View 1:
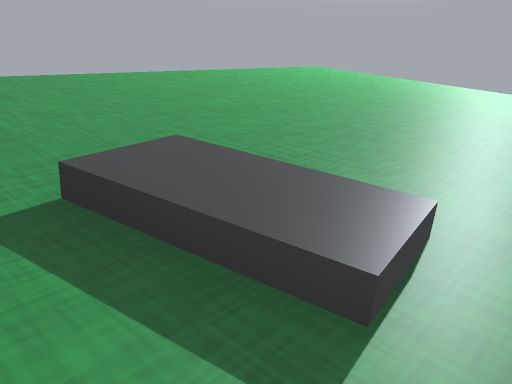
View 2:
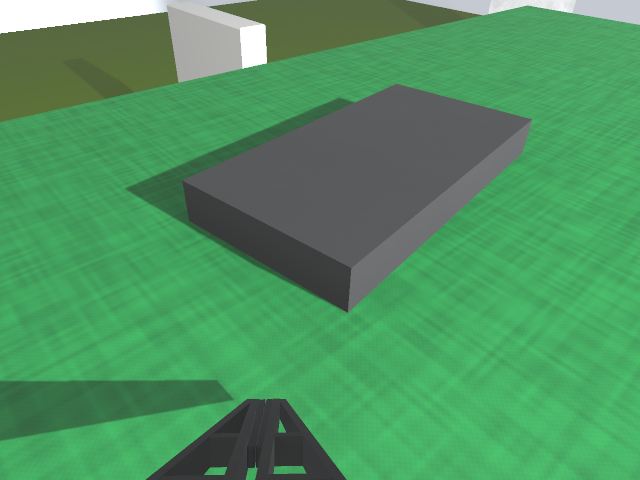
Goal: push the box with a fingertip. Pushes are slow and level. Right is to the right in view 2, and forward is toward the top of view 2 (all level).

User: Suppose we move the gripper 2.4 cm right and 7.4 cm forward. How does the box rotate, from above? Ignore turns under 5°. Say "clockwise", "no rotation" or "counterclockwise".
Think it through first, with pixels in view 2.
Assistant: The push goes from (266, 407) to (343, 247).
In view 2, it goes mostly up.
The center of mass is at (379, 164).
The push's line passes through the center of mass.
Pushing up, through the center of mass, slides it with almost no turn.
Answer: no rotation
